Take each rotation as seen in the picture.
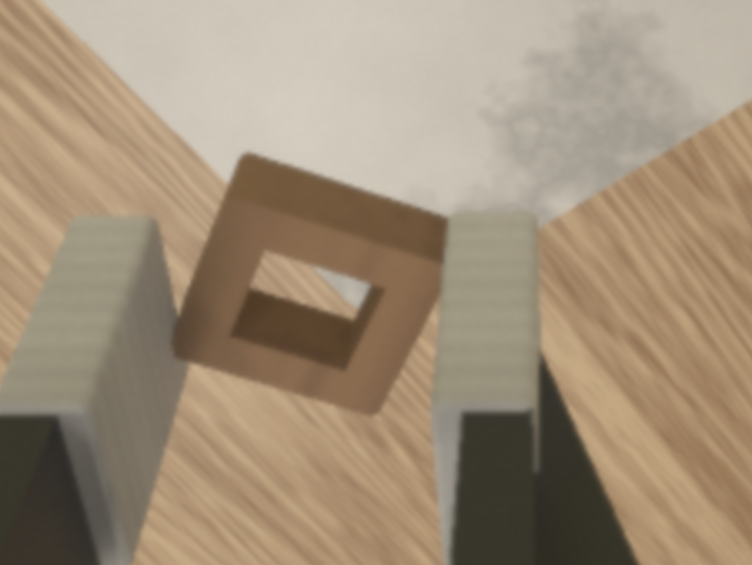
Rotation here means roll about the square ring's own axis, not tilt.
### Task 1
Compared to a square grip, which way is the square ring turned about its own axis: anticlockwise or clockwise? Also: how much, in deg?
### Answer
Clockwise, 24°

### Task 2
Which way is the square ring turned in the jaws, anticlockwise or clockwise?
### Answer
Clockwise
